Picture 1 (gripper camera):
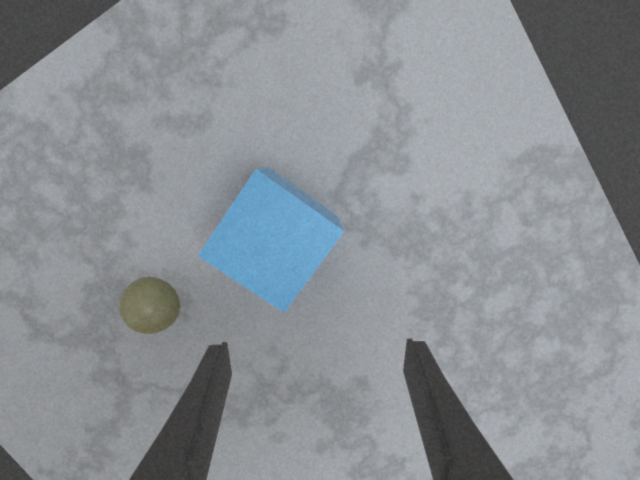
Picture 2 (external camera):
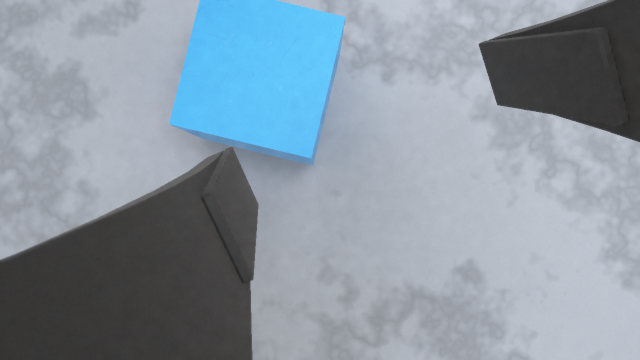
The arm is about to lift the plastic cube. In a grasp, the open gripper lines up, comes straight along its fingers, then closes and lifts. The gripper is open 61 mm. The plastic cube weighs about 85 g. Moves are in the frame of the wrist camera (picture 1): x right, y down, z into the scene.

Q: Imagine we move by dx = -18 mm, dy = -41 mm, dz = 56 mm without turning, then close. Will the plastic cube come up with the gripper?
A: No.

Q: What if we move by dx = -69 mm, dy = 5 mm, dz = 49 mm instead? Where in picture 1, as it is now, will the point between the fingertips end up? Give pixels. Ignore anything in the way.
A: (172, 336)

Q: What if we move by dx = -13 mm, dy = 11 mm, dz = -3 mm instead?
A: (278, 391)

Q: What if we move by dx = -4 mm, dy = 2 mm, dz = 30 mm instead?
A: (309, 340)
